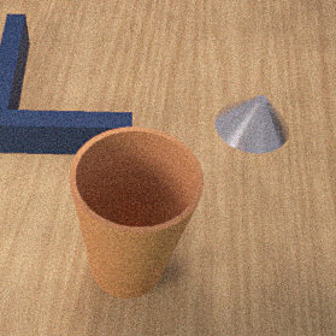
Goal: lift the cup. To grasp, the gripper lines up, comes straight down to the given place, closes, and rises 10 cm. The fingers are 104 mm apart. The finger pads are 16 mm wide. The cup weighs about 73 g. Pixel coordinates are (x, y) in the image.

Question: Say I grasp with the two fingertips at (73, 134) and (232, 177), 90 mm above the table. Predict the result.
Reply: It slips out as the fingers close.
